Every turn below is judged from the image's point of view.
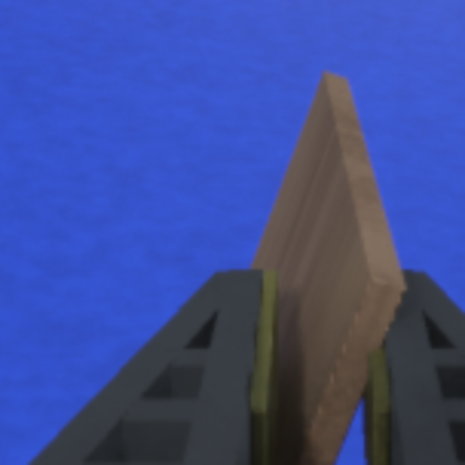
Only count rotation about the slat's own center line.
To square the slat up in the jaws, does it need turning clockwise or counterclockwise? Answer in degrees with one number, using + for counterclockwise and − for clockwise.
20

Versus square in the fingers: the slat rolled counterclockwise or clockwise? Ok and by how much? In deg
clockwise, 20°
